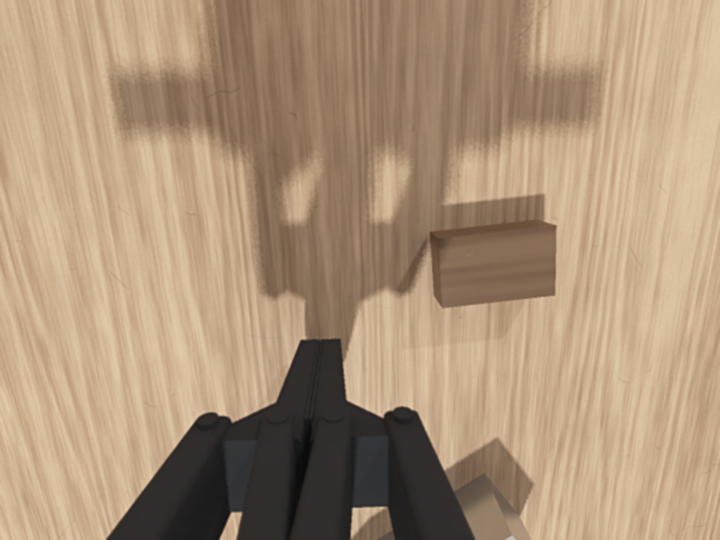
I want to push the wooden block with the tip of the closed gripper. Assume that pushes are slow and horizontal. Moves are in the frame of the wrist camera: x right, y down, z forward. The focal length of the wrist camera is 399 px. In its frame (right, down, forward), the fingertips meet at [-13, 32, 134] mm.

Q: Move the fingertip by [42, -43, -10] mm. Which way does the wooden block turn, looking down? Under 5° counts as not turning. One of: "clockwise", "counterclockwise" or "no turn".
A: clockwise

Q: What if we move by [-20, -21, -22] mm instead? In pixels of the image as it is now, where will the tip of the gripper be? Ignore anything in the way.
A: [242, 306]

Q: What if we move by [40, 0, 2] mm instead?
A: [438, 363]
